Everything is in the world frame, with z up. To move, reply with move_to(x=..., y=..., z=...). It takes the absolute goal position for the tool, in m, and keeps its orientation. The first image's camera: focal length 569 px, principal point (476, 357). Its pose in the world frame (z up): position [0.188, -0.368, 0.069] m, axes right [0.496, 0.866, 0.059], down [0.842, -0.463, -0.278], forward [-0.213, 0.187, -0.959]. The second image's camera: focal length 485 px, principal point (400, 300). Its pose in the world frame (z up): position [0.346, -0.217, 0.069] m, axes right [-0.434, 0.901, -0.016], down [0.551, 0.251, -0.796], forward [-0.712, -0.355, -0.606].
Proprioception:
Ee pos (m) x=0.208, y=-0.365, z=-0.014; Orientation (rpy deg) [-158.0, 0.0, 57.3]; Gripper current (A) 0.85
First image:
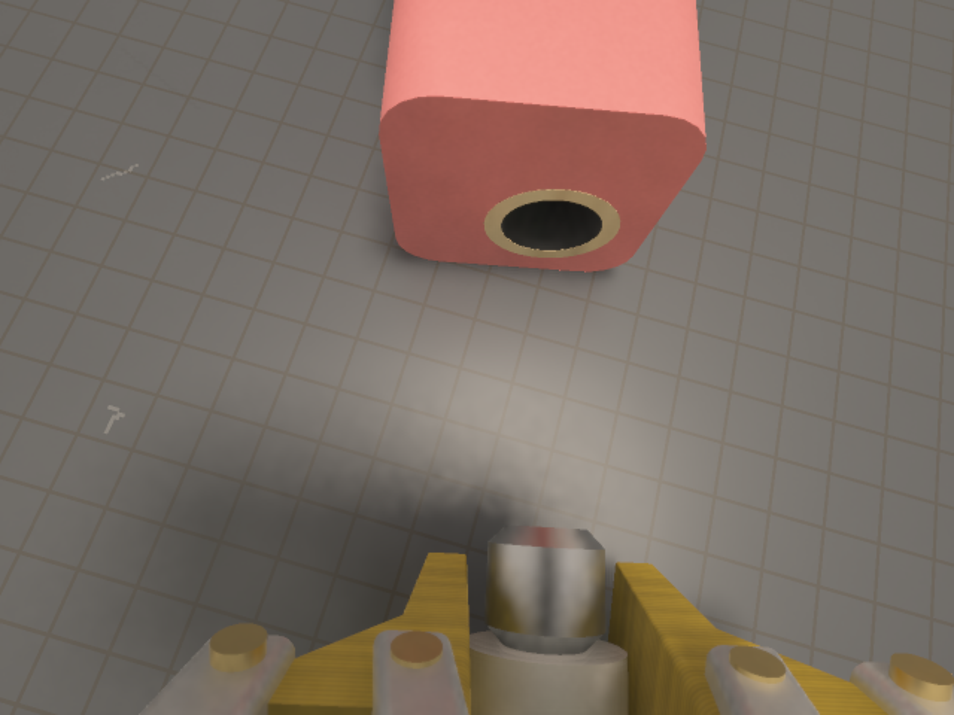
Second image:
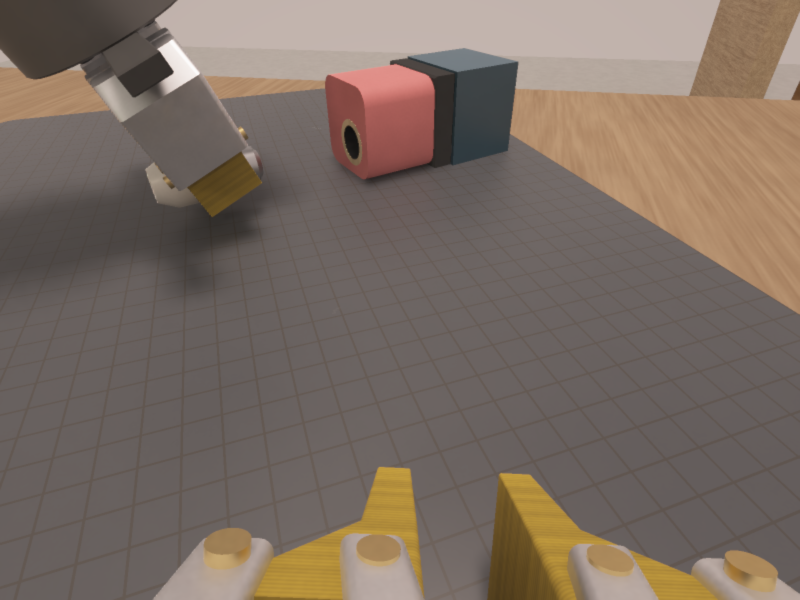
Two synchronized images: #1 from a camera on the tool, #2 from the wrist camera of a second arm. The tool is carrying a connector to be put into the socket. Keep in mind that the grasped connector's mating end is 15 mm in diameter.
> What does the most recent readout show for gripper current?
0.85 A

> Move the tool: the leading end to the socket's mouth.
move_to(x=0.171, y=-0.341, z=-0.014)
